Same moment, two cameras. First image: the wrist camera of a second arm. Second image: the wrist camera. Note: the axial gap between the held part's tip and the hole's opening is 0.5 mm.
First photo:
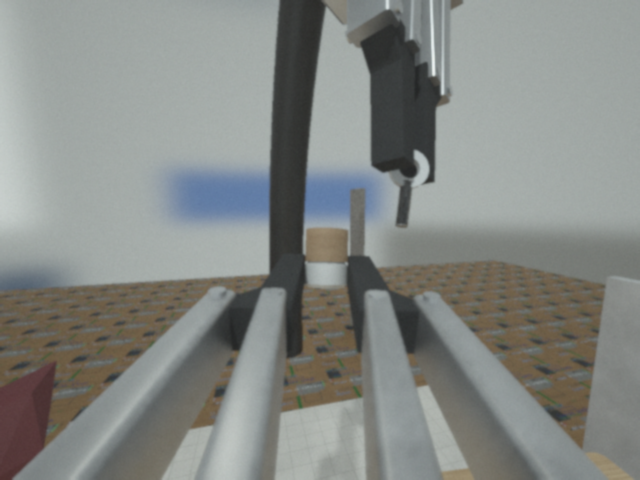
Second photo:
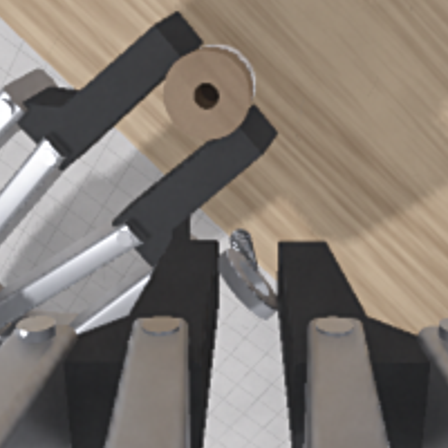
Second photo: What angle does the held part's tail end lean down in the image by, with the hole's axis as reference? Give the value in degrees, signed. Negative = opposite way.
2
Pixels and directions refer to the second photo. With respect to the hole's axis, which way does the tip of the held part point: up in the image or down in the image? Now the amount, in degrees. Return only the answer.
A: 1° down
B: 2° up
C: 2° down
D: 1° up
B
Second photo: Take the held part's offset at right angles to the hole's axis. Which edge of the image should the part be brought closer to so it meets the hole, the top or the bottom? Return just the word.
top
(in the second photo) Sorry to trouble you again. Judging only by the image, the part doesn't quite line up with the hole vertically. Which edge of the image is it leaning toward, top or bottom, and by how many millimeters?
Bottom, 30.7 mm
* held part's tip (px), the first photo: [401, 226]
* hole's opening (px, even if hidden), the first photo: [327, 230]
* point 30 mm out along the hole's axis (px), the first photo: [329, 160]
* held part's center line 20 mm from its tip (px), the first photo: [407, 176]
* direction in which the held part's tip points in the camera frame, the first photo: [-0.15, 0.98, -0.13]
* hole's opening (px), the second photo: [206, 96]
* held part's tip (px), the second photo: [240, 238]
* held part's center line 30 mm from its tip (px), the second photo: [251, 300]
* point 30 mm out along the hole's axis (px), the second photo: [183, 119]
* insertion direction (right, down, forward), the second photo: [0.05, -0.35, 0.94]
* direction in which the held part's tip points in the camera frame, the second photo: [-0.09, -0.39, 0.92]
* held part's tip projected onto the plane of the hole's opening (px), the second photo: [240, 238]
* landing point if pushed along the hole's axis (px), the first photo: [401, 227]
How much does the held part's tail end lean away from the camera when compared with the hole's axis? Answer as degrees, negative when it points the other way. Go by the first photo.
5
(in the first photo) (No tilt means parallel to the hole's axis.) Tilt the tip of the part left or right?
Right
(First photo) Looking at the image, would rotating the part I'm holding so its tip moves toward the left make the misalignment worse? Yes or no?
Yes
